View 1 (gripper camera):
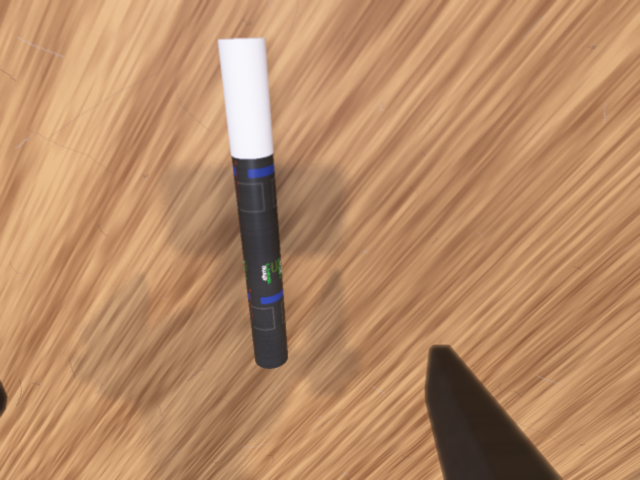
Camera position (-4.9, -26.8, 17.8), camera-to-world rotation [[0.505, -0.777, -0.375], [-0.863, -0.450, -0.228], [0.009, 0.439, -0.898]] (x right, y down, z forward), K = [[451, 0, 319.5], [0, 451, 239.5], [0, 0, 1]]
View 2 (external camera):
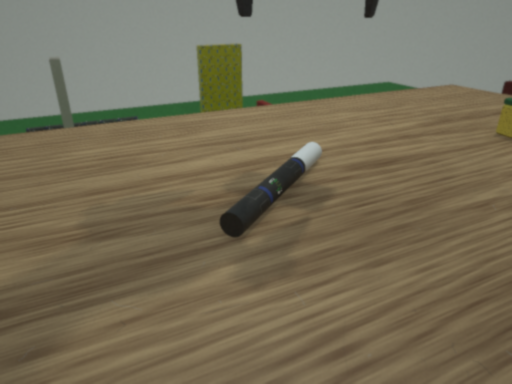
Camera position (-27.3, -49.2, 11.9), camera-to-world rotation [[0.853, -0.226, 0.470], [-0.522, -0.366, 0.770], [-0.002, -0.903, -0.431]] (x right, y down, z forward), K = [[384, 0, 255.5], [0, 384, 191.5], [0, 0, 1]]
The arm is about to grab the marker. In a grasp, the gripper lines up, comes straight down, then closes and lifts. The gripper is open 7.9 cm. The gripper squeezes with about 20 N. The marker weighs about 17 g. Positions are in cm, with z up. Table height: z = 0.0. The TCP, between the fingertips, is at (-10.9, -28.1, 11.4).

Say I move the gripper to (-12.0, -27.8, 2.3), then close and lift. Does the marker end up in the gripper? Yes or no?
No

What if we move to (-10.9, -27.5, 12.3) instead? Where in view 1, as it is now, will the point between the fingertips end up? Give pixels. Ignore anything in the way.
(168, 399)

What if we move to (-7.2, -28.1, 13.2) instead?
(312, 270)
